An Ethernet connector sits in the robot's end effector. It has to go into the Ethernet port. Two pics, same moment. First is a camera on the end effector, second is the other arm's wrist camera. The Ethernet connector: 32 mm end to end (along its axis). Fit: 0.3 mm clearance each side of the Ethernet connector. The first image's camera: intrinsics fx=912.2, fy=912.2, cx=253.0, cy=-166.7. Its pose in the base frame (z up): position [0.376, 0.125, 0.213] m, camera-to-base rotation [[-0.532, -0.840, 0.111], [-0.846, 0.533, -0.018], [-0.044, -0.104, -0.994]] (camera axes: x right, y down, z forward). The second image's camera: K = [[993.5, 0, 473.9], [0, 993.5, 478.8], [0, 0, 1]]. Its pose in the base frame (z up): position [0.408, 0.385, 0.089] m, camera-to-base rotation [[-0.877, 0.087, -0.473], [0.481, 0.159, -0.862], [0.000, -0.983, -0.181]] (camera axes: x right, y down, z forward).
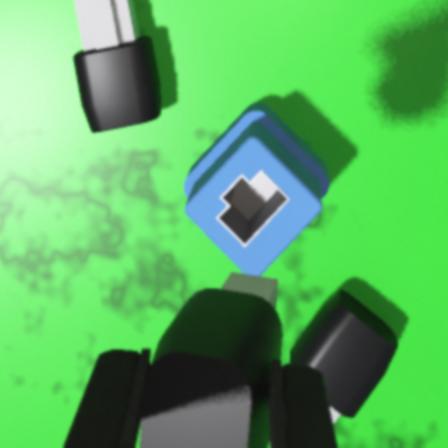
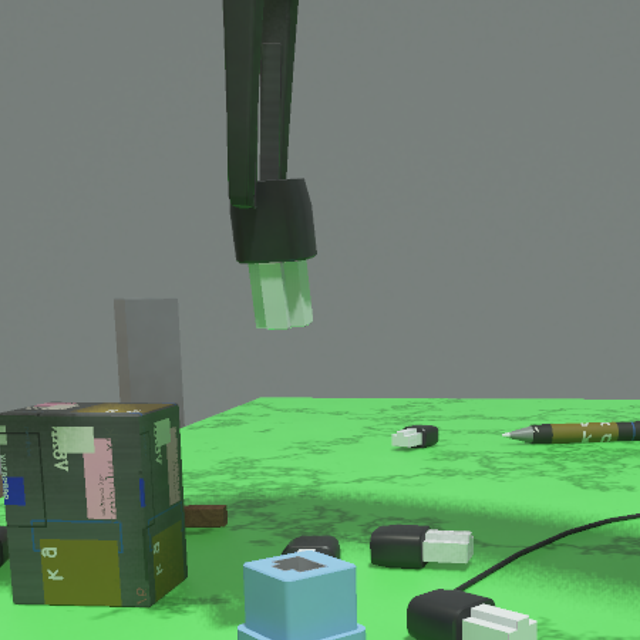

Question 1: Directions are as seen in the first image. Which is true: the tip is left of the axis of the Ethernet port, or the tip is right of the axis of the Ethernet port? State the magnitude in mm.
2.0 mm right
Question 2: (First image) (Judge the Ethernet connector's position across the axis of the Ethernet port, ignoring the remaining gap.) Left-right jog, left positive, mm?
2.0 mm
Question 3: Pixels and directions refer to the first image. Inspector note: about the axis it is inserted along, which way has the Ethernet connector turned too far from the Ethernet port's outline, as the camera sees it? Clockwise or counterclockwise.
counterclockwise
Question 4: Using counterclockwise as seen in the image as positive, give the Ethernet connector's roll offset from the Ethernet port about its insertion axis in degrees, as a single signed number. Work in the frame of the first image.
39
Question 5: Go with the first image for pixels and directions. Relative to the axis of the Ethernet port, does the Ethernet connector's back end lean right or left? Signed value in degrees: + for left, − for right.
8
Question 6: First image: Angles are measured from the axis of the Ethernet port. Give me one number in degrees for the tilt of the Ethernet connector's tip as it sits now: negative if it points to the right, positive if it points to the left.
-8°
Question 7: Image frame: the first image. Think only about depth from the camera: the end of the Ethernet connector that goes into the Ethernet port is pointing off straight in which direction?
Away from the camera
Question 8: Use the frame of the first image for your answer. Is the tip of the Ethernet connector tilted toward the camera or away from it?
away
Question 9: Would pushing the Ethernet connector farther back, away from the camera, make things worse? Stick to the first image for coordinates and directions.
No
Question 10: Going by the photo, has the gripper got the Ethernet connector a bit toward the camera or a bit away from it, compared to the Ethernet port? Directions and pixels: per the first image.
A bit toward the camera, 2.3 mm.
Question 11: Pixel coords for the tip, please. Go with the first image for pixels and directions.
(251, 319)
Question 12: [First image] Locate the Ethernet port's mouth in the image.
(253, 208)
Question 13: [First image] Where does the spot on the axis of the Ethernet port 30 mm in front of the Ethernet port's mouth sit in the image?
(245, 263)
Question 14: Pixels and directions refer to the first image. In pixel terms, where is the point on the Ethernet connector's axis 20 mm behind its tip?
(219, 382)
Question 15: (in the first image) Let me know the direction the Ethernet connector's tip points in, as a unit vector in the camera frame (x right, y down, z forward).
[0.18, 0.15, 0.97]
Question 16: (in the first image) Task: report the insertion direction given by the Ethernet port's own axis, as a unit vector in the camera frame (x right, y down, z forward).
[0.04, 0.10, 0.99]
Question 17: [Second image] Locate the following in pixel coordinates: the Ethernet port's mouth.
(299, 564)
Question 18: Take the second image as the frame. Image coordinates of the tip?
(285, 325)
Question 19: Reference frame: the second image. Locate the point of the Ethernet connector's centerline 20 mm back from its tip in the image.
(274, 237)
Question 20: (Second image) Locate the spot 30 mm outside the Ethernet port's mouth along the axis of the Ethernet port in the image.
(295, 440)
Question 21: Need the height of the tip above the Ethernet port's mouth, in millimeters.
56.6
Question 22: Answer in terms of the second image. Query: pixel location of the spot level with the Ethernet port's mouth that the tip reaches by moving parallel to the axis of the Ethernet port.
(293, 561)
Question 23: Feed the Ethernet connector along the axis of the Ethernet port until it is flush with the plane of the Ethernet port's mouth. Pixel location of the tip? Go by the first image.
(264, 197)
